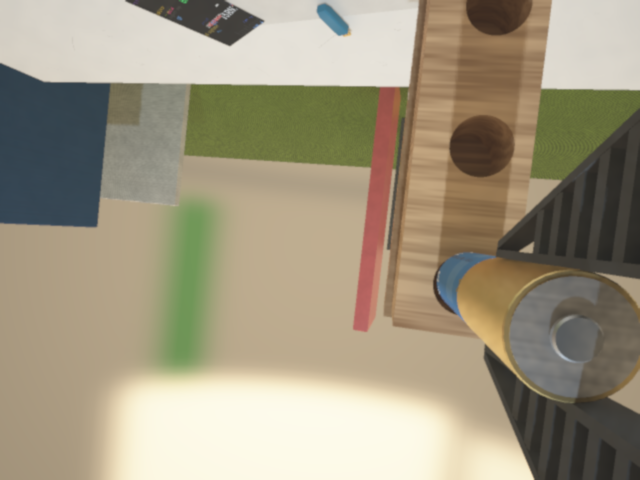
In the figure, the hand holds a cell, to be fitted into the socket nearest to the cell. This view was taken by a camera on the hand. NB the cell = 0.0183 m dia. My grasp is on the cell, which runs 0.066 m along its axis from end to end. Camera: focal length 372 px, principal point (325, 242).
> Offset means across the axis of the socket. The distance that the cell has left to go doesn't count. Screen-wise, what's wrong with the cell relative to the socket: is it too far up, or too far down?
It's too far up on the screen.

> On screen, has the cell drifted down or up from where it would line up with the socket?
Up

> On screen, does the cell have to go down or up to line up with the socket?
Down
